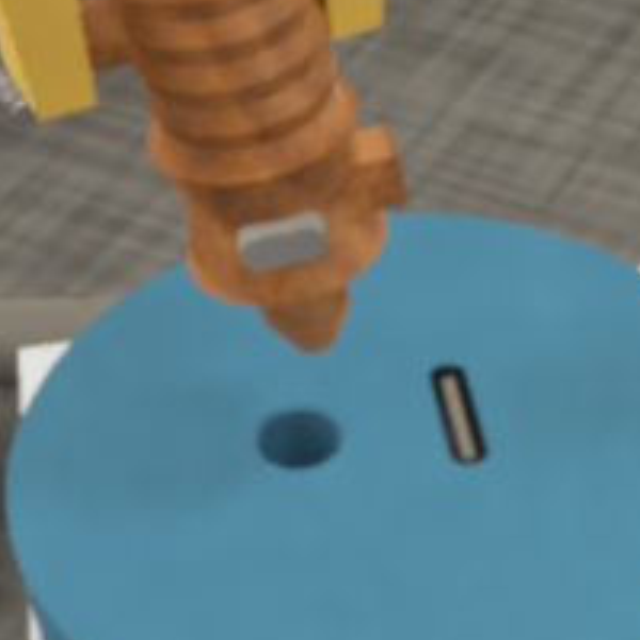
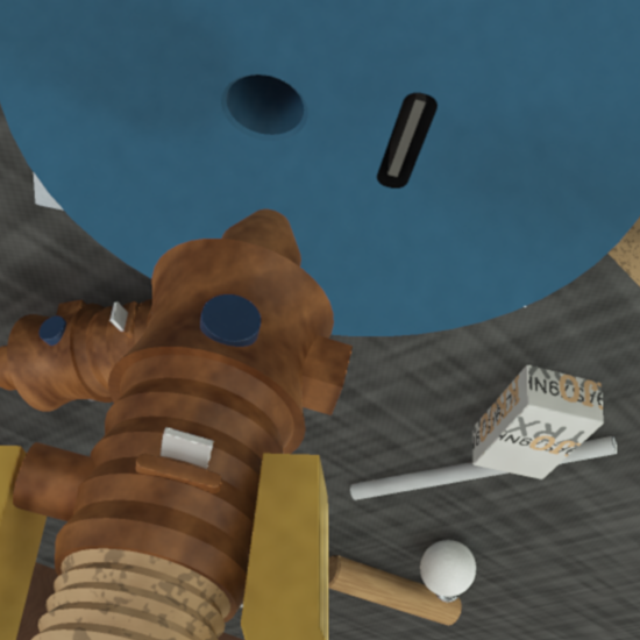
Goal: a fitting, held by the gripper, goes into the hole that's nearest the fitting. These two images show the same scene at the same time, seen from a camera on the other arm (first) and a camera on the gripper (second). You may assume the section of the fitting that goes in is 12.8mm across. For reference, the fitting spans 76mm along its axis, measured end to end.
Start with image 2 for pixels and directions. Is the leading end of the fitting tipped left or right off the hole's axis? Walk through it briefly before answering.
Leading end at [270, 224]
50 mm back along its center line: [181, 488]
If it were straight, that would be at [229, 505]
The difference has a component of 50.0 px left
At about 7.65 px/mm, that's 50.0 / 7.65 = 6.5 mm
Its back end leans asin(6.5 / 50) = 7° that way, so its leading end points right
Final answer: Right
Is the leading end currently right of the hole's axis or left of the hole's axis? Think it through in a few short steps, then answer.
Leading end at [270, 224], hole at [264, 108]
Gap along the axis ≈ 21.7 mm
Pushed straight in, it lands at [285, 127]
Its miss has a component of 23.1 px right
Scale that way ≈ 6.0 px/mm
Offset = 23.1 / 6.0 = 3.8 mm
Final answer: Right
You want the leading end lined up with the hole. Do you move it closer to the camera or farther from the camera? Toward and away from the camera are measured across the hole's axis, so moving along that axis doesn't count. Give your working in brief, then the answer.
Image 2: leading end at [270, 224], hole at [264, 108]
Image 1: leading end at [315, 338], hole at [299, 436]
Let g be the gap along the axis, d the offset away from image 2's camera, and s the offset to the right in image 2
s ≈ 3.8 mm
In image 2 it looks 17.3 mm out along the axis: 0.69 g + 0.73 d - 0.01 s = 17.3
In image 1 it looks 13.7 mm out along the axis: 0.72 g - 0.69 d + 0.06 s = 13.7
Solving: g = 21.8 mm, d = 3.2 mm
Final answer: Closer
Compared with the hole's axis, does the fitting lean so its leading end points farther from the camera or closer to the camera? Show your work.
If it were straight, the fitting would be seen about 50° from end-on
It's seen about 47° from end-on
Its back end leans 50 - 47 = 3° closer to the camera, so its leading end points farther from the camera
Final answer: Farther
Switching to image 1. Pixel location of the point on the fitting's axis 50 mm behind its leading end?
[227, 34]
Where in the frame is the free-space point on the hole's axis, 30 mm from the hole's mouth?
[280, 283]
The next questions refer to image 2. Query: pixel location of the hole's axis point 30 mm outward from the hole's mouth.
[242, 246]
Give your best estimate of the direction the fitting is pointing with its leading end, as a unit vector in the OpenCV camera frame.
[0.15, -0.81, 0.57]
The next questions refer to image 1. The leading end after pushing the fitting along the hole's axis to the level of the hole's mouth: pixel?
[327, 446]
